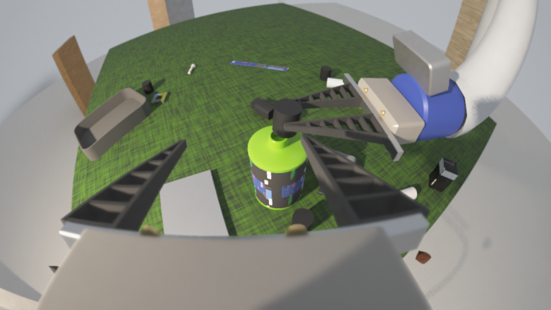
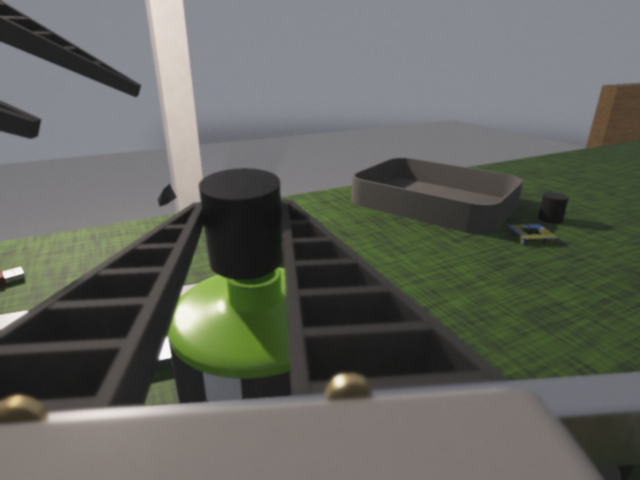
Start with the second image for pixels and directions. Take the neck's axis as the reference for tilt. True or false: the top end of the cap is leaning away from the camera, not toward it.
False
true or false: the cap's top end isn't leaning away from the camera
true
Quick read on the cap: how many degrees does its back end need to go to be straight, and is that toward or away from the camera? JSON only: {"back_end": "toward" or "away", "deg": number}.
{"back_end": "away", "deg": 5}
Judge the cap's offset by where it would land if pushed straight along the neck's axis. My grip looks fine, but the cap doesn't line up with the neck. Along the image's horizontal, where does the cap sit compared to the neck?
To the left of it.
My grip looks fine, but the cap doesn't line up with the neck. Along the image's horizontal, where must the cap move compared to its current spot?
To the right of it.
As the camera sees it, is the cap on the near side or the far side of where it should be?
the near side
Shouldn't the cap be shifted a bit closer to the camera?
No
